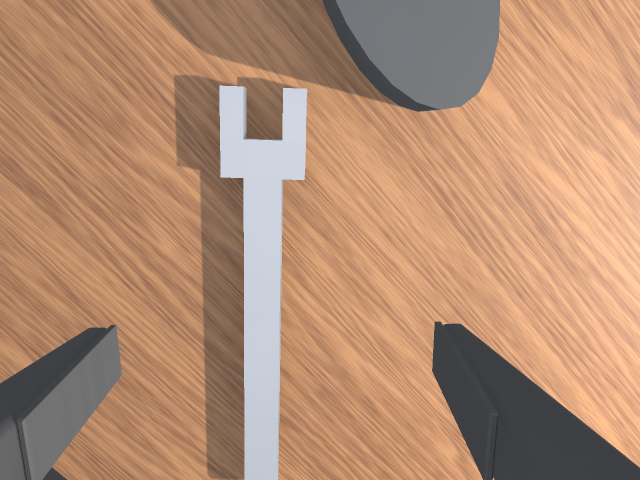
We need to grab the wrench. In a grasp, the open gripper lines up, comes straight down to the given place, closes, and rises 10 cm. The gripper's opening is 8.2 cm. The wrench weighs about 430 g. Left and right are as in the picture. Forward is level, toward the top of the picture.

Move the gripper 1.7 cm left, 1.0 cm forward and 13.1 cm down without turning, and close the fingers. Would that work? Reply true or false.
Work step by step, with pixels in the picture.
Open fingertips: (183, 217) and (342, 216)
Their height above the table: 0.6 cm
Way in: clear.
The fingers overlap it by 0.5 cm from their tips.
Width at the pads: 1.9 cm
Once gripped, the pads press on it head-on.
Weight: about 430 g
Center of mass: (263, 288), 3.9 cm horizontally from the middle of where it's gripped
The pads can hold that.
Answer: true

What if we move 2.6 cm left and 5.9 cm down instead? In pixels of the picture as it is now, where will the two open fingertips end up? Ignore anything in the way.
(112, 279) and (329, 277)

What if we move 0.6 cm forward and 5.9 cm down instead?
(178, 265) and (397, 263)

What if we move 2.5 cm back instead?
(128, 432) and (428, 428)

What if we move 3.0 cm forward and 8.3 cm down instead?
(191, 192) and (389, 190)

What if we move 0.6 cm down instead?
(128, 339) and (427, 336)
